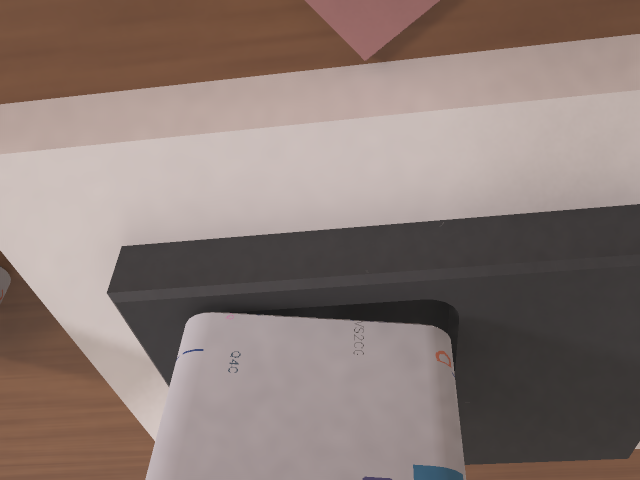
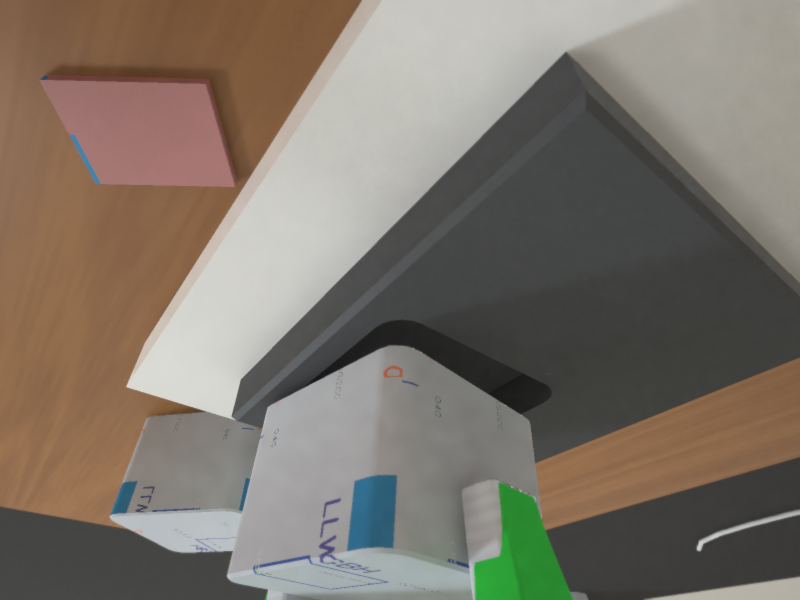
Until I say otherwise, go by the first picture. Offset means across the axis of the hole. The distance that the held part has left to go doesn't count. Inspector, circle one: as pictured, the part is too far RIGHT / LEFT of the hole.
Left

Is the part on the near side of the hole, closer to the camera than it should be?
Yes

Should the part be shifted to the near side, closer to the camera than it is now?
No

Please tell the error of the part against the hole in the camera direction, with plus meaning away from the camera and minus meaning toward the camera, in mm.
-2.2 mm

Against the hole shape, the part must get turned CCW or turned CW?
CCW

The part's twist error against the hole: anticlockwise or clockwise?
The twist error is clockwise.

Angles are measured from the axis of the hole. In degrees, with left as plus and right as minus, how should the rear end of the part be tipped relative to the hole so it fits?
-3°

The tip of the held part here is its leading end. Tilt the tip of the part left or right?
Left
